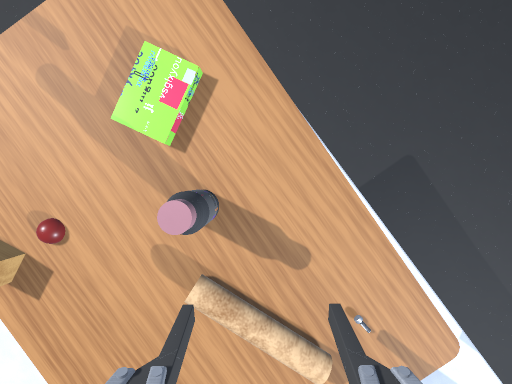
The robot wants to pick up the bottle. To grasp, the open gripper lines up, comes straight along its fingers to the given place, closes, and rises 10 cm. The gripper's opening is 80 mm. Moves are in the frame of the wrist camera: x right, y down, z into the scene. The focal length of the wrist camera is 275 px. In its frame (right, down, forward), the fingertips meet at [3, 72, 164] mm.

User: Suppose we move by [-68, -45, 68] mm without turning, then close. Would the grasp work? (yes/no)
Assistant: yes
